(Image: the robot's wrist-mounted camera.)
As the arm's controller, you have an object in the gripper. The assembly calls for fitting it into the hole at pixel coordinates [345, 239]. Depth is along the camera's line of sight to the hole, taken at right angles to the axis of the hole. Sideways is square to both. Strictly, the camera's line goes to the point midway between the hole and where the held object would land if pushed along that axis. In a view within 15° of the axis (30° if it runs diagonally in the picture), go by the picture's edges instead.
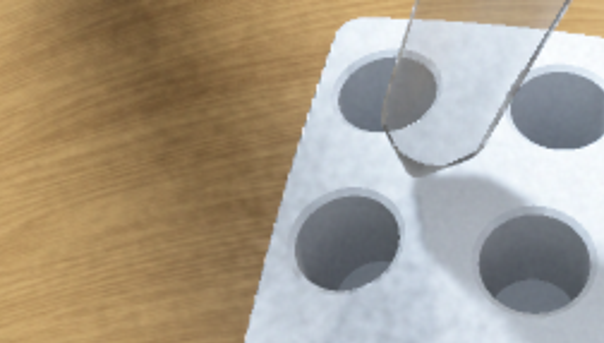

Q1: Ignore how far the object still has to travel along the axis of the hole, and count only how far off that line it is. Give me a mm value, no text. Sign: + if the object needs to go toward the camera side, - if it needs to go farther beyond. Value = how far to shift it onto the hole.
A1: 10.5
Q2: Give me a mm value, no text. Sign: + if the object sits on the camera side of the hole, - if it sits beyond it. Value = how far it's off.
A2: -10.5
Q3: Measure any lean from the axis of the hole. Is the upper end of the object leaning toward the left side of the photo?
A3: No
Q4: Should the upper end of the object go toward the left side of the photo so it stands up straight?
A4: Yes
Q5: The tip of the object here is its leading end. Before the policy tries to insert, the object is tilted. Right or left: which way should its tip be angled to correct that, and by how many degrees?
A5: Right, 17 degrees
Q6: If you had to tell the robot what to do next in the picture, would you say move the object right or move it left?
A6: I'd say move it left.
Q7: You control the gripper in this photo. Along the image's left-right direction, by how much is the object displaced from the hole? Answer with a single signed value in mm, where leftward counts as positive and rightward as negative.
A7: -25.1 mm
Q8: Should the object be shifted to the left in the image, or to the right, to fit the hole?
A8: It should be shifted to the left.
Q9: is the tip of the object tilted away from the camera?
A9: yes
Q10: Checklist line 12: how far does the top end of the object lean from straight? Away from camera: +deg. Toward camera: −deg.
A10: -7°
